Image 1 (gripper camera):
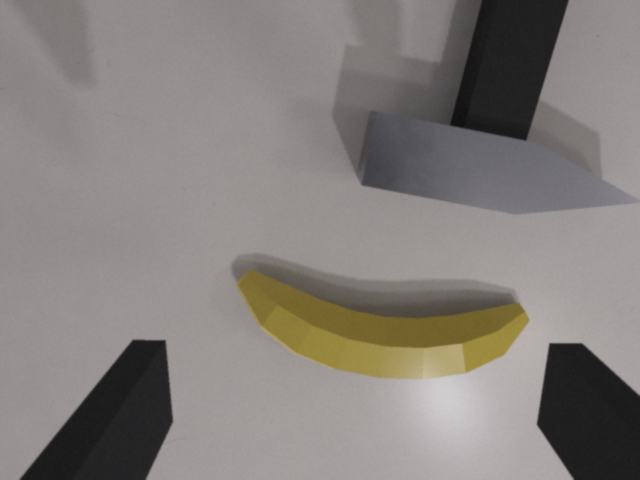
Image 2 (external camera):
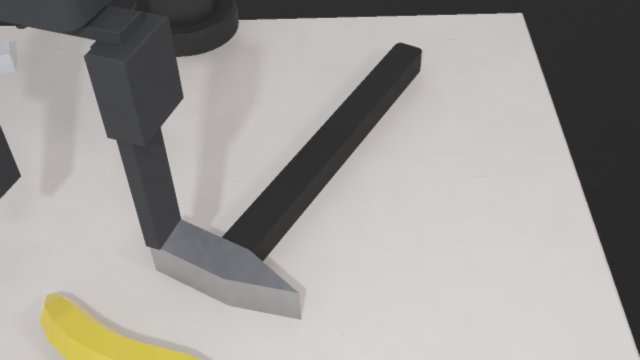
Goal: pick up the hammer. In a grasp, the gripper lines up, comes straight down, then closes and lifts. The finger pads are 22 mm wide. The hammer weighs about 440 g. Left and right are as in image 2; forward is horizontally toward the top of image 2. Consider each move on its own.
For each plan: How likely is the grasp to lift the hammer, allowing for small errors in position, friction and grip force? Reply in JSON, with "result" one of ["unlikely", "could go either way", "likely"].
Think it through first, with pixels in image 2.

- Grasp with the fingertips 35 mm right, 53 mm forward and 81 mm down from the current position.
Open fingertips: (125, 221) and (250, 255)
Their height above the table: 6 mm
Way in: a finger hits the hammer at (247, 249).
Answer: {"result": "unlikely"}

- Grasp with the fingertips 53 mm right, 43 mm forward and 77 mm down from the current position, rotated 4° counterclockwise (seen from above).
Open fingertips: (147, 231) and (280, 259)
Their height above the table: 10 mm
Way in: clear.
The fingers overlap it by 15 mm from their tips.
Width at the pads: 60 mm
Once gripped, the pads press on it about 15° from head-on.
Weight: about 440 g
Center of mass: (235, 247), 13 mm horizontally from the middle of where it's gripped
The pads can hold that.
Answer: {"result": "likely"}

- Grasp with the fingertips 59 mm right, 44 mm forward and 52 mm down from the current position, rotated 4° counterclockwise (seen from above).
Open fingertips: (149, 202) and (287, 230)
Their height above the table: 35 mm
Way in: clear.
Between the pads: nothing. They close 10 mm short of it.
Answer: {"result": "unlikely"}

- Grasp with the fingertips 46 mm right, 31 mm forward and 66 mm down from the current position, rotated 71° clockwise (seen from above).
Open fingertips: (186, 307) and (206, 195)
Their height above the table: 22 mm
Way in: clear.
The fingers overlap it by 3 mm from their tips.
Width at the pads: 40 mm
Once gripped, the pads press on it head-on.
Weight: about 440 g
Center of mass: (235, 247), 23 mm horizontally from the middle of where it's gripped
The pads can hold that.
Answer: {"result": "likely"}

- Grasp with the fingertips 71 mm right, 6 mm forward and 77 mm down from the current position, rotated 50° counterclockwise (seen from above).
Open fingertips: (165, 324) and (303, 262)
Their height above the table: 11 mm
Way in: clear.
The fingers overlap it by 14 mm from their tips.
Width at the pads: 30 mm
Once gripped, the pads press on it about 10° from head-on.
Weight: about 440 g
Center of mass: (235, 247), 31 mm horizontally from the middle of where it's gripped
The pads can hold that.
Answer: {"result": "likely"}

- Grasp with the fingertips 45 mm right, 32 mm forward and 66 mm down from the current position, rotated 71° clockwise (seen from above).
Open fingertips: (183, 307) and (204, 195)
Their height above the table: 22 mm
Way in: clear.
The fingers overlap it by 3 mm from their tips.
Width at the pads: 40 mm
Once gripped, the pads press on it head-on.
Weight: about 440 g
Center of mass: (235, 247), 24 mm horizontally from the middle of where it's gripped
The pads can hold that.
Answer: {"result": "likely"}
